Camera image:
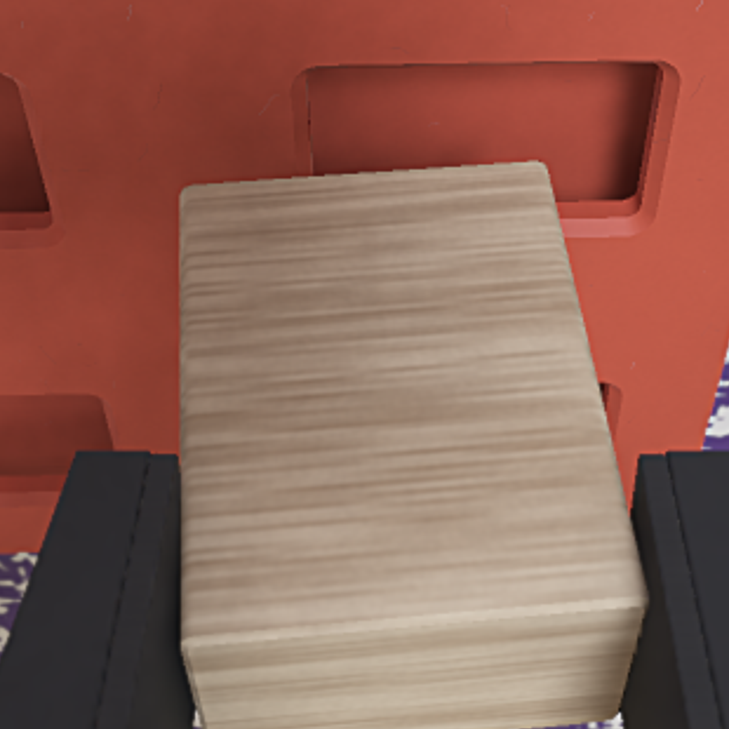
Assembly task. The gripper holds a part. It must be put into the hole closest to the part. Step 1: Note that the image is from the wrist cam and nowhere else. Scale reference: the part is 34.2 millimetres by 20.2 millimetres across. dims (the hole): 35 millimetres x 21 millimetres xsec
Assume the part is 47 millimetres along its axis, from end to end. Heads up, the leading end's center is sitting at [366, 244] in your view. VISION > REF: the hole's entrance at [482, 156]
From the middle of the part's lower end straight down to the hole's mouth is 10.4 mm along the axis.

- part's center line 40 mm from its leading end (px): [408, 604]
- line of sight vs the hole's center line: 42 deg
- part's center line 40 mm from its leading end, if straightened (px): [372, 602]
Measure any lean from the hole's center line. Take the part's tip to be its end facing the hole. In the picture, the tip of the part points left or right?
left
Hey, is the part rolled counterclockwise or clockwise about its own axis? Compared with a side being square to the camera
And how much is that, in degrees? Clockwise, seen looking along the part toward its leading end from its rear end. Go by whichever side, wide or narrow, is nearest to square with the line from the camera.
clockwise, 3 deg
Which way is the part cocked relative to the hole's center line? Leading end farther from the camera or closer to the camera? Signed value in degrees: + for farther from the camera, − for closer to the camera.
-1
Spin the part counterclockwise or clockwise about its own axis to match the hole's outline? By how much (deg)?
0 deg
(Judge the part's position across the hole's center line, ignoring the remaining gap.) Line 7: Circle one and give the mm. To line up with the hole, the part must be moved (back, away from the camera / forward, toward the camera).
Forward, toward the camera, 1.3 mm
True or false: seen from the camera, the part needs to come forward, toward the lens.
True
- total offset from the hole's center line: 12.0 mm
